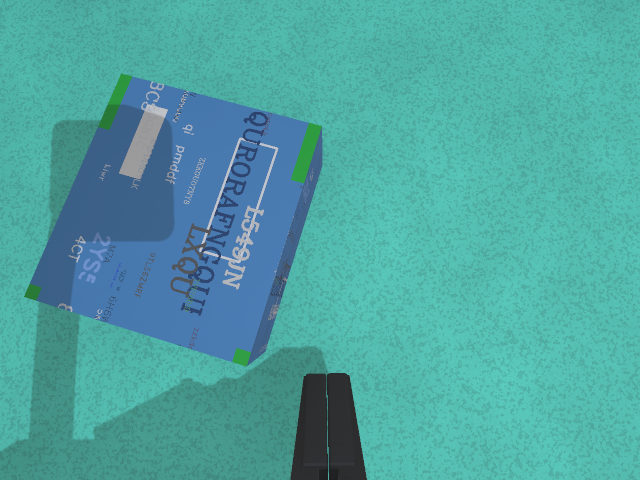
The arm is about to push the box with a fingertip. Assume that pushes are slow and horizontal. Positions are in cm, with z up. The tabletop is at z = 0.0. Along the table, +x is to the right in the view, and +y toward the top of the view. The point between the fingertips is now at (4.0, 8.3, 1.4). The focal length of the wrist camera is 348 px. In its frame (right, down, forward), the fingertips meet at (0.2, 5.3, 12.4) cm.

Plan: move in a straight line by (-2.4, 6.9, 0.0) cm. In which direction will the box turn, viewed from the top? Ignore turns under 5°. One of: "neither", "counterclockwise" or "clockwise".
counterclockwise

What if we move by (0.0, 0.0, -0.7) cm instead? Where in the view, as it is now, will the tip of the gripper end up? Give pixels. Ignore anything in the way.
(326, 384)

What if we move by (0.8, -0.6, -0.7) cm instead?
(347, 402)

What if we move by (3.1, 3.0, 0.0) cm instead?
(410, 304)

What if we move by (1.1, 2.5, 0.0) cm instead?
(356, 317)

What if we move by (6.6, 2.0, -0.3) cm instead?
(503, 329)
